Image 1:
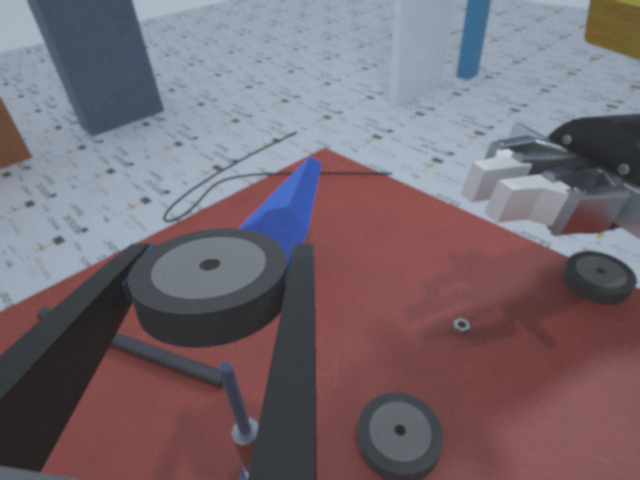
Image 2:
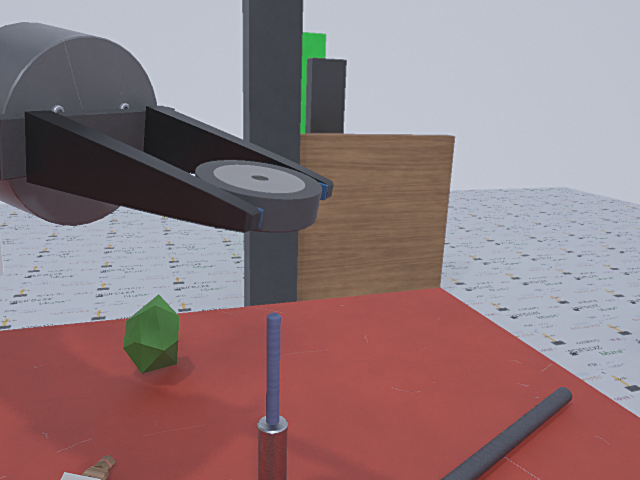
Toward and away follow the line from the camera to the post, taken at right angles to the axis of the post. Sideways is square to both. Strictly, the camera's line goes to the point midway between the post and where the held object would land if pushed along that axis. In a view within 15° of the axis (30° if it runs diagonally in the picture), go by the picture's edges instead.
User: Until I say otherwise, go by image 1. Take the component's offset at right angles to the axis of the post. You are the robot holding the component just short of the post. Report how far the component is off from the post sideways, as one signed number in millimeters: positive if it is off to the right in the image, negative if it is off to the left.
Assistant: +3.8 mm
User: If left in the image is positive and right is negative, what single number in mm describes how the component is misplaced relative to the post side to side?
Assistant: -3.8 mm
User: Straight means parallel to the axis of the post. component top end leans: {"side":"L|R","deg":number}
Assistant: {"side":"R","deg":5.5}
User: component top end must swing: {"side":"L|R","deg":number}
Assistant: {"side":"L","deg":5.5}
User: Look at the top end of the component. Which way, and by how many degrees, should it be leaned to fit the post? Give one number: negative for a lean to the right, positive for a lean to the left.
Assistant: +5.5°
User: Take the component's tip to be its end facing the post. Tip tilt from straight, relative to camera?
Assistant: 8.5° toward the camera.
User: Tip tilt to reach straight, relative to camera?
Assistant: 8.5° away from the camera.
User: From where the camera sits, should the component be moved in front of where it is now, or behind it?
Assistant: behind
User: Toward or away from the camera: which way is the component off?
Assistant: Toward the camera
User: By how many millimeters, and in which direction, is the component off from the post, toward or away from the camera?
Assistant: 6.8 mm toward the camera
